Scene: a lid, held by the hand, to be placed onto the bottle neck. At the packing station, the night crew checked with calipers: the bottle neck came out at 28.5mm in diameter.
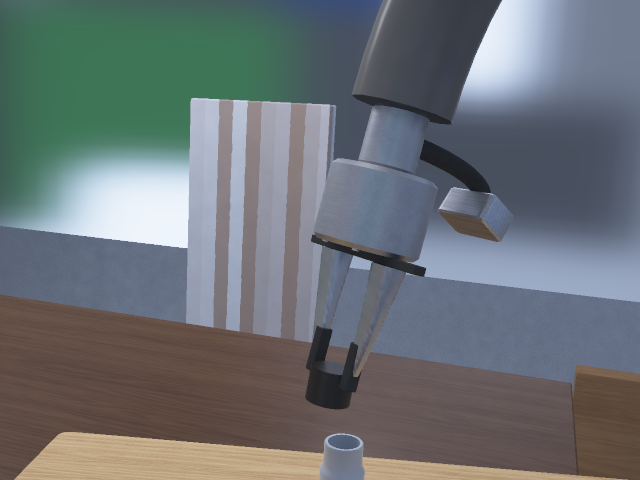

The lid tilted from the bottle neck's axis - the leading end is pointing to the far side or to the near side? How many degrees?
near side, 5°
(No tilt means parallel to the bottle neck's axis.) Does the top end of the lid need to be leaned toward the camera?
Yes
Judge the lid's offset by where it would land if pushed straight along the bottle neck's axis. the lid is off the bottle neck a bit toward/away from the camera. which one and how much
toward, 9.9 mm
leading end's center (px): (327, 401)
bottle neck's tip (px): (344, 441)
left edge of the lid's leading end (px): (305, 396)
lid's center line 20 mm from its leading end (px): (332, 373)
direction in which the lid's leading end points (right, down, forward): [-0.18, 0.98, 0.10]
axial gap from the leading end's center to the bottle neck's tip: 34.2 mm
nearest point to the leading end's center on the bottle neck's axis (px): (346, 397)
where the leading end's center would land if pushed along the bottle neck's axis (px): (324, 446)
